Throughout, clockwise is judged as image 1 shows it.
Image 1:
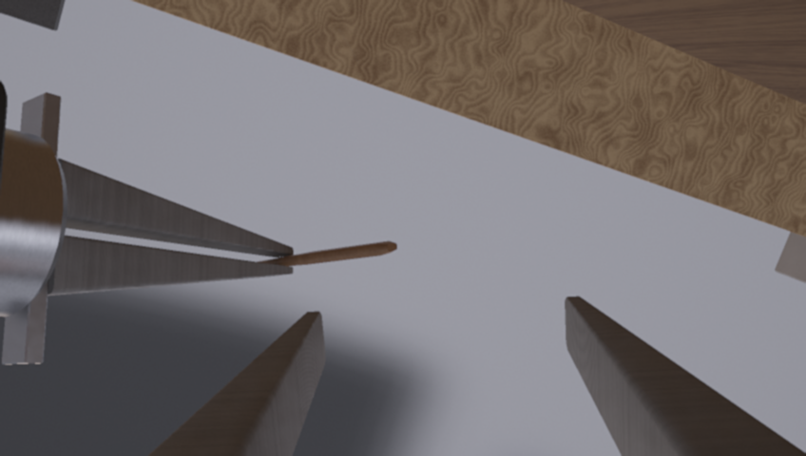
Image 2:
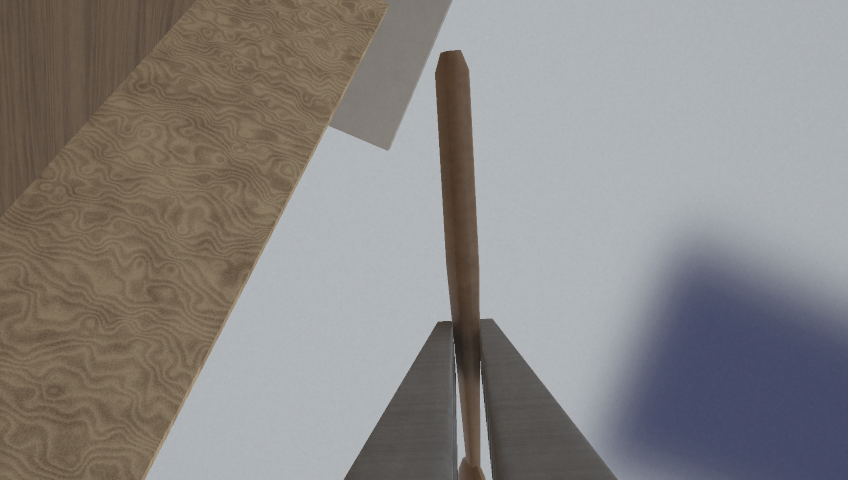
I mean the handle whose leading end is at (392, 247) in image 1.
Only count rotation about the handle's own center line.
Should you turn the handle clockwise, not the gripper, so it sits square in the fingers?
yes

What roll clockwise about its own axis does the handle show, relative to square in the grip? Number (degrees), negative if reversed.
-16.0
